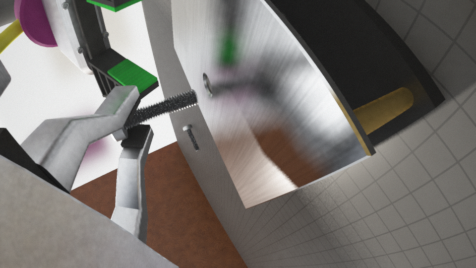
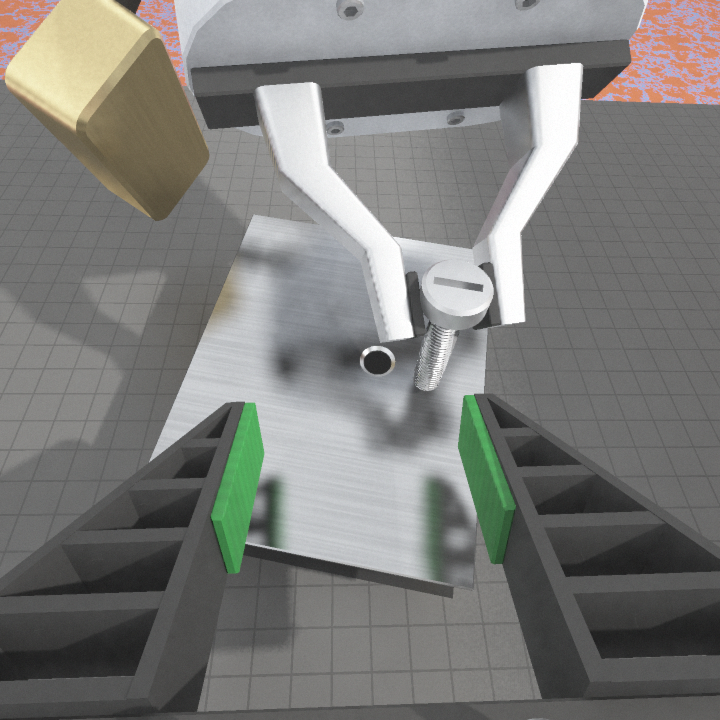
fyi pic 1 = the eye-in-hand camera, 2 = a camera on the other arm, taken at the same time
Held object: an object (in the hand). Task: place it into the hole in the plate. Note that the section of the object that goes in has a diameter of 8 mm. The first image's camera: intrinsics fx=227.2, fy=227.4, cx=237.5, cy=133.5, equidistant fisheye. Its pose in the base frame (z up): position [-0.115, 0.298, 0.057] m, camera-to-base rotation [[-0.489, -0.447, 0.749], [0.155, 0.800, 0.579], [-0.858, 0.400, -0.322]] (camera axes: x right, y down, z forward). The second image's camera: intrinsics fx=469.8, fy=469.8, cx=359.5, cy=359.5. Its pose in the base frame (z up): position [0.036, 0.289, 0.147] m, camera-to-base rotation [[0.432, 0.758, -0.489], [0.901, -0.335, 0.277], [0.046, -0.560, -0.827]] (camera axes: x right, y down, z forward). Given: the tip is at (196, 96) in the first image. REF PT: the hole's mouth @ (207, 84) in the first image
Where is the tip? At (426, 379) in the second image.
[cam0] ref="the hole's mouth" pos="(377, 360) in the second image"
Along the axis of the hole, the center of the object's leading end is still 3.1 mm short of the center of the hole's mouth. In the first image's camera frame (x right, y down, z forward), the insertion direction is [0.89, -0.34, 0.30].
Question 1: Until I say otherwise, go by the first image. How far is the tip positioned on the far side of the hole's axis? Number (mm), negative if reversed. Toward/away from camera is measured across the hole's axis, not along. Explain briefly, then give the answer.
The first image: tip at (196, 96), hole at (207, 84)
The second image: tip at (426, 379), hole at (377, 360)
Let g be the gap along the axis, d the offset away from the first image's camera, and s the offset downward in the first image
s ≈ 3.5 mm
In the first image it looks 6.7 mm out along the axis: 0.97 g + 0.24 d = 6.7
In the second image it looks 14.5 mm across the axis (right is positive): 0.83 d + 0.56 s = 14.5
Solving: g = 3.2 mm, d = 15.1 mm
=> 15.1
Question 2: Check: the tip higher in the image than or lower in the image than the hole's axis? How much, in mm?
3.5 mm lower
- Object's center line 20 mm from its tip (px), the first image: (156, 110)
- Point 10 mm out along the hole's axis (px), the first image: (184, 91)
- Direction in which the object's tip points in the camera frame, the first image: [0.89, -0.34, 0.30]
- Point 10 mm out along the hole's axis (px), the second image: (379, 343)
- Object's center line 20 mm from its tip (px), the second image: (438, 342)
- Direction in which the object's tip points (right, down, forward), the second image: [-0.04, 0.50, 0.87]
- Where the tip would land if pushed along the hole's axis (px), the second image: (424, 384)
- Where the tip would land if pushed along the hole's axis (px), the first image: (202, 94)
